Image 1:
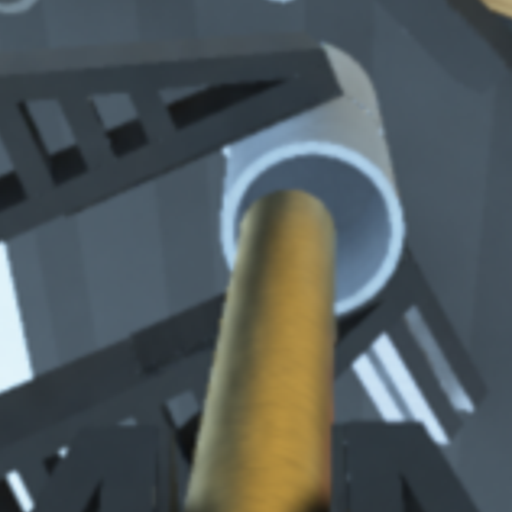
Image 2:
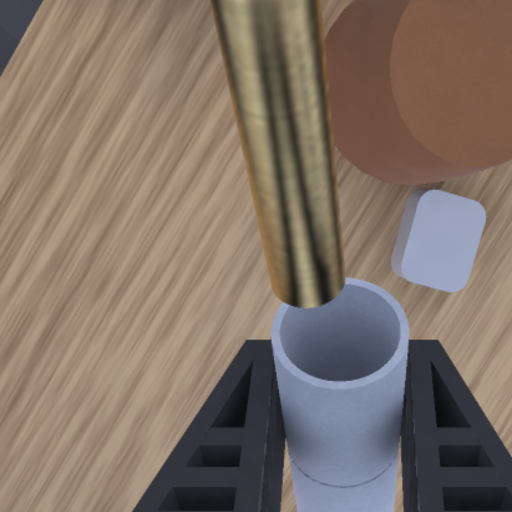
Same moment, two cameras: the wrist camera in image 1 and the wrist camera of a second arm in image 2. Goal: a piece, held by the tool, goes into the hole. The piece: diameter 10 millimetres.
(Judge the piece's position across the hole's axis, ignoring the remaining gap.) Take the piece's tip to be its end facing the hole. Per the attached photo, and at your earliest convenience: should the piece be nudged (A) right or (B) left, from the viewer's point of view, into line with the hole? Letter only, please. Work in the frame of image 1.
A
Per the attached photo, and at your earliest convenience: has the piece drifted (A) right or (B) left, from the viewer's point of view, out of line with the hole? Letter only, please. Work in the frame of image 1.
B
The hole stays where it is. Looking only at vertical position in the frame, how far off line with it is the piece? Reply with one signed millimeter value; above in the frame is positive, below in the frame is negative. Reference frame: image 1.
+3.1 mm
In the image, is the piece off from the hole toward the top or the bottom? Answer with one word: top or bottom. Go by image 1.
top
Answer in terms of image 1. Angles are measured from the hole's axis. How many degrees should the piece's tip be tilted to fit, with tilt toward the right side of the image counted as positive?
-2°
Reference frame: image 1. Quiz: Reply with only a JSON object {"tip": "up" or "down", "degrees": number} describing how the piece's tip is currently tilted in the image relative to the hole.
{"tip": "down", "degrees": 2}
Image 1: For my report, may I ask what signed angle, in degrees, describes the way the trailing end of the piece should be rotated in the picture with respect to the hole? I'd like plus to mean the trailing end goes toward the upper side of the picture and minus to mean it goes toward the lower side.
-2°
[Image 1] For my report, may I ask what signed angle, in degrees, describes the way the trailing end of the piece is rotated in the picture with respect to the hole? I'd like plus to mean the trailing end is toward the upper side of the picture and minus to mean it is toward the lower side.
+2°
